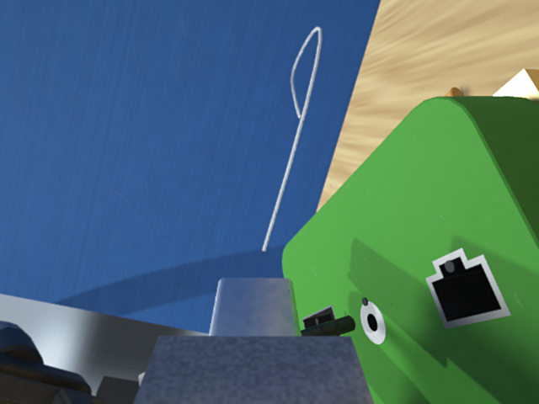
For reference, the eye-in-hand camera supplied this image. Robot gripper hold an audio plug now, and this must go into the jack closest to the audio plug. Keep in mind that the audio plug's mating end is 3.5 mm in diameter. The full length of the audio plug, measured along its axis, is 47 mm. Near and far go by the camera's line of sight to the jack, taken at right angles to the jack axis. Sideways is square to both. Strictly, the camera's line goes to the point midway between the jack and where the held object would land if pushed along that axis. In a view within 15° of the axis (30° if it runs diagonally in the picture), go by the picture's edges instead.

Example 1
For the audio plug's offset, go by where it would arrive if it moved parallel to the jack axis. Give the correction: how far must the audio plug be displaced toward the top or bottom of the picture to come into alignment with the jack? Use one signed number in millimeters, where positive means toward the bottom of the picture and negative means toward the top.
+1 mm
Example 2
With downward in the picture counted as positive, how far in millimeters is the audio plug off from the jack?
-1 mm
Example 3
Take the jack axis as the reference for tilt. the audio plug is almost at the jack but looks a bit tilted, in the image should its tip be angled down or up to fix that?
its tip should be angled down.
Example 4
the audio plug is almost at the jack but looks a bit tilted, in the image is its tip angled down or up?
its tip is angled up.
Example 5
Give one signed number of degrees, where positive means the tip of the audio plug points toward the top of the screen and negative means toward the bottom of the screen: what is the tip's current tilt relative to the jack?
4
